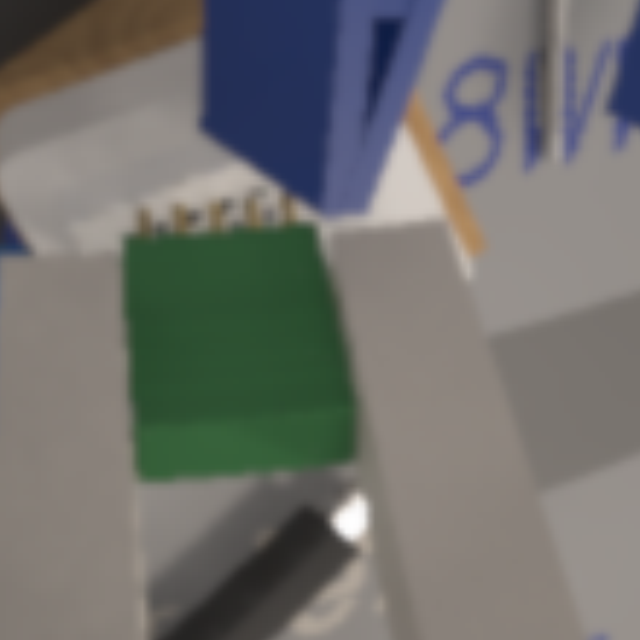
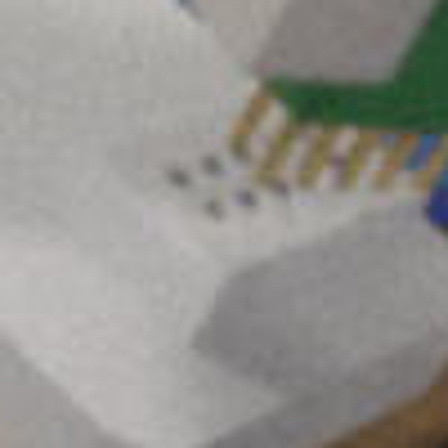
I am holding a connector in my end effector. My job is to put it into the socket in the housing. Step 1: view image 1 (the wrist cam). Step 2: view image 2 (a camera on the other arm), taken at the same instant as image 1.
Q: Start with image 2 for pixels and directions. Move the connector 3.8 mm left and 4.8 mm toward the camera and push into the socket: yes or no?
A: No. That move goes the wrong way. Swing the connector's back end 4° toward the camera, pivoting on its tip. Turn it 19° counterclockwise, as seen from its back end. Move the connector 3.8 mm left and 4.8 mm away from the camera. Then push it straight in.
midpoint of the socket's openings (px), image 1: (199, 228)
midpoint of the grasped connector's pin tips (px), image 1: (214, 216)
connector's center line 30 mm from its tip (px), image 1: (243, 427)
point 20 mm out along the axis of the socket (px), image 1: (232, 352)
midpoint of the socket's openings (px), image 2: (263, 169)
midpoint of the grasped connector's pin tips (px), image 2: (327, 168)
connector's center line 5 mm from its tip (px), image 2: (362, 110)
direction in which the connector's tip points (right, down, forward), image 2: [-0.42, 0.76, 0.49]
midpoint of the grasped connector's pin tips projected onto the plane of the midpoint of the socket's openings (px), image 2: (294, 229)
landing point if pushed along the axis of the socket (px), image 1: (206, 185)
